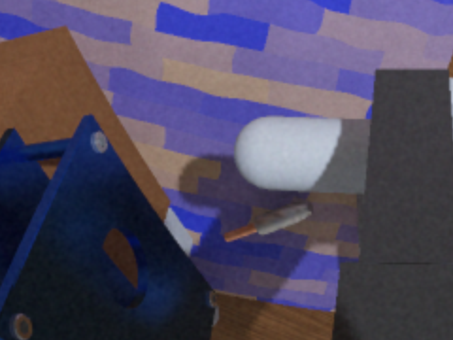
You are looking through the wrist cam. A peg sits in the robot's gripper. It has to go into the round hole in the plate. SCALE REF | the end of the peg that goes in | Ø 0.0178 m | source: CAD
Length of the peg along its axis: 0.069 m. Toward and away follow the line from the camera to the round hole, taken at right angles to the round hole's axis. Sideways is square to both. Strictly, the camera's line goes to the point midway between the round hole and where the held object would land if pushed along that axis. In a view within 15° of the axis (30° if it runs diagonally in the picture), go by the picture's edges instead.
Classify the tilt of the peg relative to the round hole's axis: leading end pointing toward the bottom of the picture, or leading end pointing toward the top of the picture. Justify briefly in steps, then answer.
Leading end at [235, 150]
20 mm back along its center line: [317, 155]
If it were straight, that would be at [314, 135]
The difference has a component of 19.3 px toward the bottom of the picture
At about 4.21 px/mm, that's 19.3 / 4.21 = 4.6 mm
Its back end leans asin(4.6 / 20) = 13° that way, so its leading end points toward the top of the picture
Answer: up

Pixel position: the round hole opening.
[126, 267]

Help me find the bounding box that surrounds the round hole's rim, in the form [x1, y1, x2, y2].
[101, 226, 148, 309]

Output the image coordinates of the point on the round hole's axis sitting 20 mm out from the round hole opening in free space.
[192, 261]

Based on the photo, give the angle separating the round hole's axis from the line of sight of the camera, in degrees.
57°

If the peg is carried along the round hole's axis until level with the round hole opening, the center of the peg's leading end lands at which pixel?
[101, 172]
